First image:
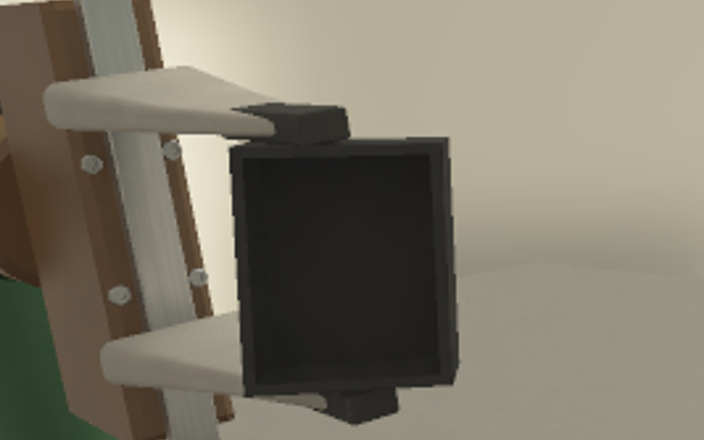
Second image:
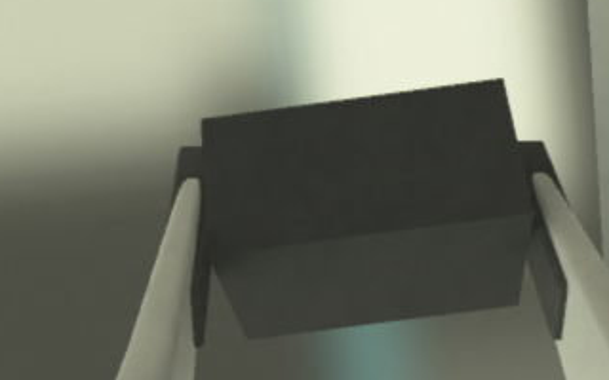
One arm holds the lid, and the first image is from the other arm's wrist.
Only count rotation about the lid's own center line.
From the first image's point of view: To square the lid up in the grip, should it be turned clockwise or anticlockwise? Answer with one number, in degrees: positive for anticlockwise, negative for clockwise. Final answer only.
+6.2
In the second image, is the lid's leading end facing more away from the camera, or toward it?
away
